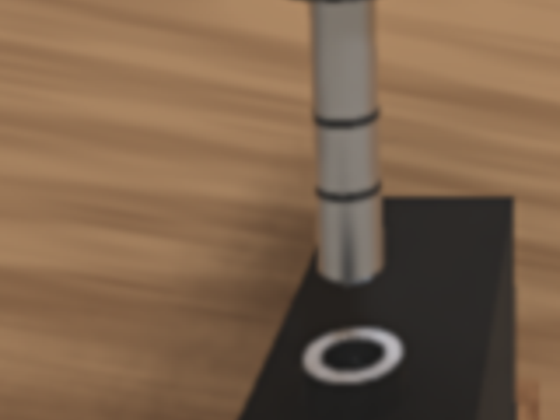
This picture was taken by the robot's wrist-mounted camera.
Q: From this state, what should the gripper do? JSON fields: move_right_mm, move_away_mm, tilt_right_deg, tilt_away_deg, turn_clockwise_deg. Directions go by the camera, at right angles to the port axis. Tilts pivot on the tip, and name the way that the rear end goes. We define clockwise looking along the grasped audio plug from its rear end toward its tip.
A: {"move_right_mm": -0.1, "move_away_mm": 0.0, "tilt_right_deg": 0, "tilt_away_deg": 0, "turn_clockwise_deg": 0}

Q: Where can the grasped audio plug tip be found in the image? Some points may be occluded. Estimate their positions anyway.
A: [351, 273]

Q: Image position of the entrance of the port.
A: [353, 354]

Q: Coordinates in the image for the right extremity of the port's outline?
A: [386, 351]

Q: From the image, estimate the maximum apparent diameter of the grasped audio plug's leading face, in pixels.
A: 45 px

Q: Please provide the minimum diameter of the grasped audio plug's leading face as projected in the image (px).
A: 21 px

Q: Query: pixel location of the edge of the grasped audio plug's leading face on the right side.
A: [373, 271]

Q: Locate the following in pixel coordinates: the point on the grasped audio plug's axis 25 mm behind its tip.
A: [343, 33]

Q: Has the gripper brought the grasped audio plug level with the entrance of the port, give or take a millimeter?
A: no

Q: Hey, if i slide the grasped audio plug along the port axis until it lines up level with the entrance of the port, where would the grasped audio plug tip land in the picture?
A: [354, 354]
